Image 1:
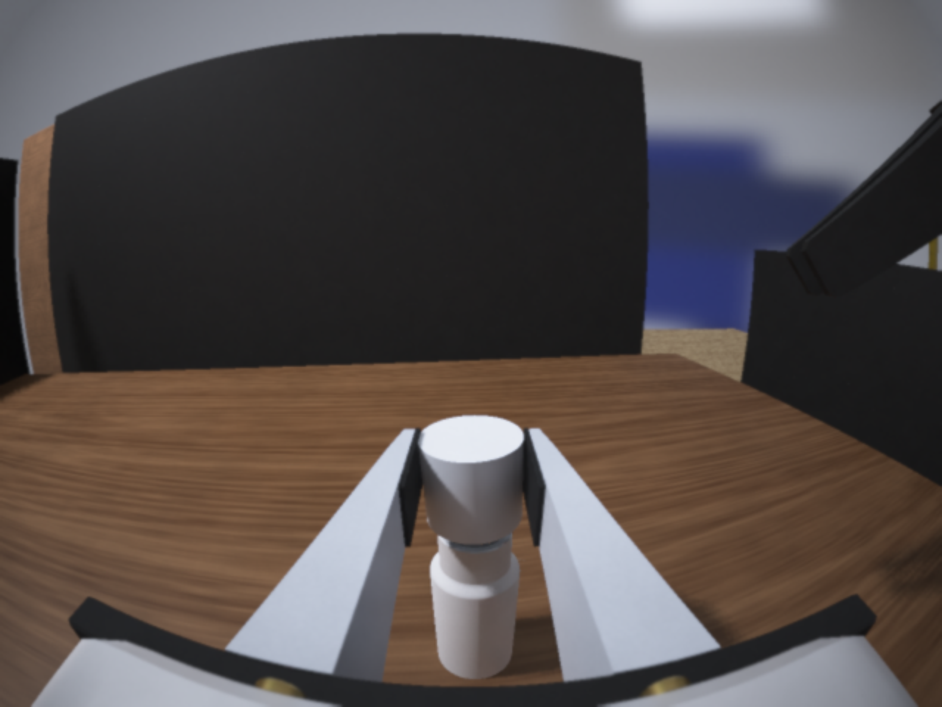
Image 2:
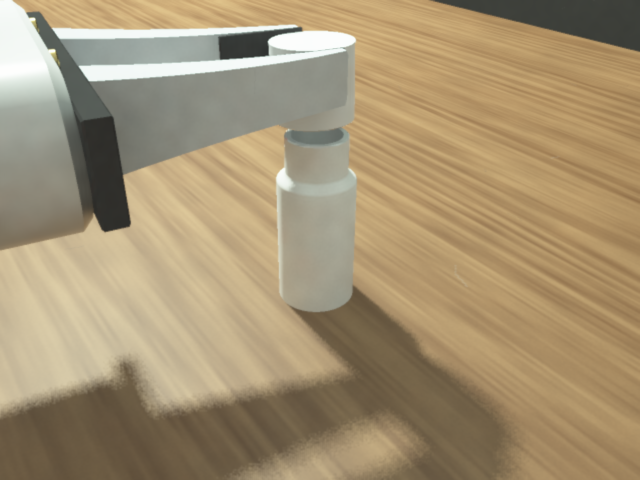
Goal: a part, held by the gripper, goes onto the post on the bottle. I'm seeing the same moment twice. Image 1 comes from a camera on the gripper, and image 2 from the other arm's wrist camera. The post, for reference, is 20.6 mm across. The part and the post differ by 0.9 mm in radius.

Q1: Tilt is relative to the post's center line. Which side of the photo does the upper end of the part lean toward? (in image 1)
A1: The left.
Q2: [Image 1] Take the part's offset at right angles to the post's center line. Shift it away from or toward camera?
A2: Away
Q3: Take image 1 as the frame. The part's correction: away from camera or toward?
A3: Away from the camera.
